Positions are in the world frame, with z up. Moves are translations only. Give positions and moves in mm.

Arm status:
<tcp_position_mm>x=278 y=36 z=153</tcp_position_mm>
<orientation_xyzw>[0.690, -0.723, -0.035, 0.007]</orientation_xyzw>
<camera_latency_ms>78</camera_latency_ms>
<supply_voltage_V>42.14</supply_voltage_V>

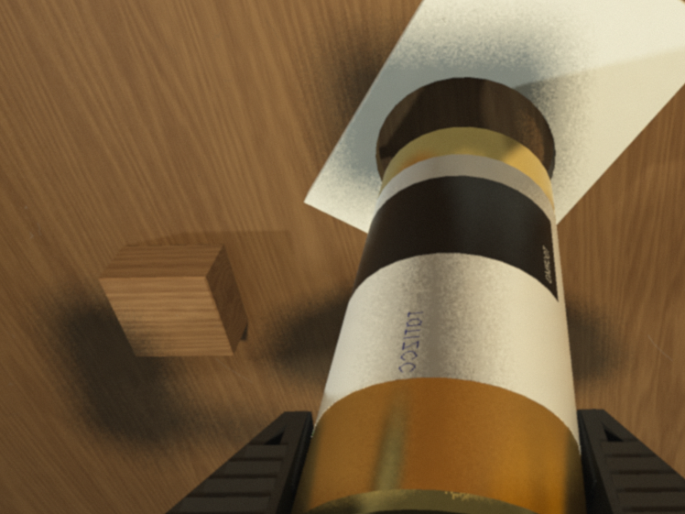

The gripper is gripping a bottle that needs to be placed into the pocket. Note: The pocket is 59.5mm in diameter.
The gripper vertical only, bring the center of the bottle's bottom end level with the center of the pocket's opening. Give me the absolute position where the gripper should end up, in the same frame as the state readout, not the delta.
x=278 y=36 z=140

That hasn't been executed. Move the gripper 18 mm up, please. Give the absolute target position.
x=278 y=36 z=171
